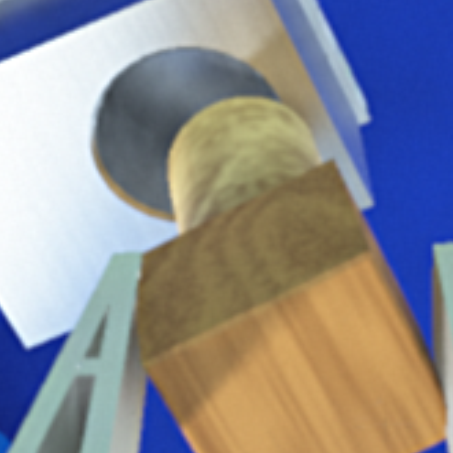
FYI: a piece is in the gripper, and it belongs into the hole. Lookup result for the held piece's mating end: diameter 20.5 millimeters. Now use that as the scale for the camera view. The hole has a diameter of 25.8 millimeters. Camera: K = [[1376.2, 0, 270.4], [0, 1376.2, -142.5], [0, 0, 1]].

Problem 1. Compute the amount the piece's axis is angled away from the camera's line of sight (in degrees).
31
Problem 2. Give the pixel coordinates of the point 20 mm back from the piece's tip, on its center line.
(265,246)
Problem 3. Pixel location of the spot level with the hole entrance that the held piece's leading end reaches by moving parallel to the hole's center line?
(242,158)
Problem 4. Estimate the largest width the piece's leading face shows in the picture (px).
150
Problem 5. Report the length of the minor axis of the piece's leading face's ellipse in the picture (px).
130
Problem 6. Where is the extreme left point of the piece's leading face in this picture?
(168,169)
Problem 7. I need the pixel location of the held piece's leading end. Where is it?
(242,164)
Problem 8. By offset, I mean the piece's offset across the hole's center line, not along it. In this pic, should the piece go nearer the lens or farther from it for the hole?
Nearer
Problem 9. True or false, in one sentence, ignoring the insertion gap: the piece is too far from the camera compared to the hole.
True, it is too far from the camera.
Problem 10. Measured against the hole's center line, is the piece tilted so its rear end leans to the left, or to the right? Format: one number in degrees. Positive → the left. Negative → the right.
-7
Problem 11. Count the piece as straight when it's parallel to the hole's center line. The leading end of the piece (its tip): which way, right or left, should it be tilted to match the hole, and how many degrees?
Right, 7°
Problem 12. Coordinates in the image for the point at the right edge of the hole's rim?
(282,136)
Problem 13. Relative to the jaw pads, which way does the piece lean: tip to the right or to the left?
Left
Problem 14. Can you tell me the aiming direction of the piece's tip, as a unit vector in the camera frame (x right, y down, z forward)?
[-0.16, -0.30, 0.94]
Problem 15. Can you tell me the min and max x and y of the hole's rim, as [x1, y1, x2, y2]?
[94, 52, 282, 218]
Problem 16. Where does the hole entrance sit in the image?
(188,137)
